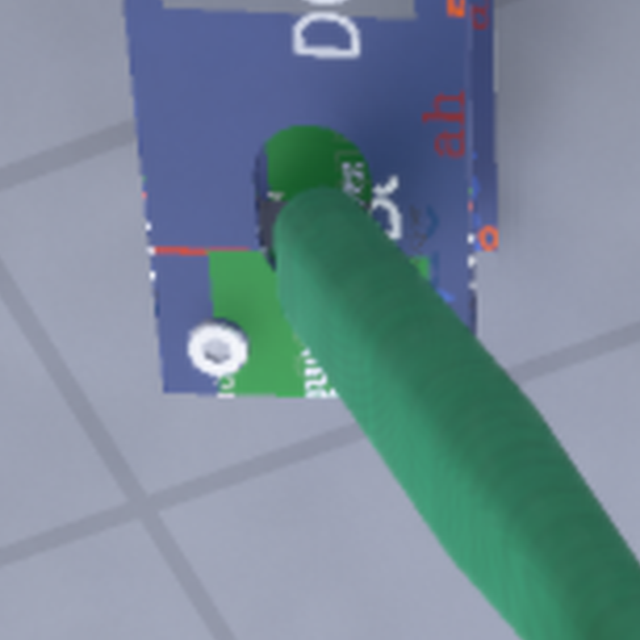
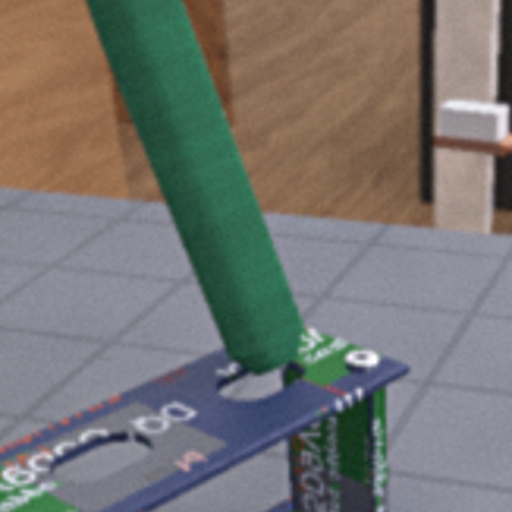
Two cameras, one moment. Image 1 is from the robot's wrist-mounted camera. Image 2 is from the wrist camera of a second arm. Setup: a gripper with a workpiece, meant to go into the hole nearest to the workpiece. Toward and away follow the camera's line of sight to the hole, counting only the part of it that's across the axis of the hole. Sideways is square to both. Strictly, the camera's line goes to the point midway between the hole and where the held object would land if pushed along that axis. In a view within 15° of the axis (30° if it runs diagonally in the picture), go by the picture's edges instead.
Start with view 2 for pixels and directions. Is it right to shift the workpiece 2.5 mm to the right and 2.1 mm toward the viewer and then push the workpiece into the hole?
No. That move goes the wrong way. Swing the workpiece's rear end 17 degrees to the right and 13 degrees toward the viewer, pivoting on its leading end. Move the workpiece 2.5 mm to the left and 2.1 mm toward the viewer. Then push it straight in.
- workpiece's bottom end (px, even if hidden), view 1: (313, 249)
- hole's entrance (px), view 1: (314, 209)
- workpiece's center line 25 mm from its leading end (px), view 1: (391, 351)
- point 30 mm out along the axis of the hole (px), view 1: (267, 360)
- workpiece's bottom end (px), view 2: (276, 365)
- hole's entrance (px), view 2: (261, 378)
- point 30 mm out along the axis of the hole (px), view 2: (244, 184)
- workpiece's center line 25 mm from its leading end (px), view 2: (214, 208)
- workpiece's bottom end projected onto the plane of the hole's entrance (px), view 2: (276, 371)
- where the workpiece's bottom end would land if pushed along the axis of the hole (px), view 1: (315, 244)
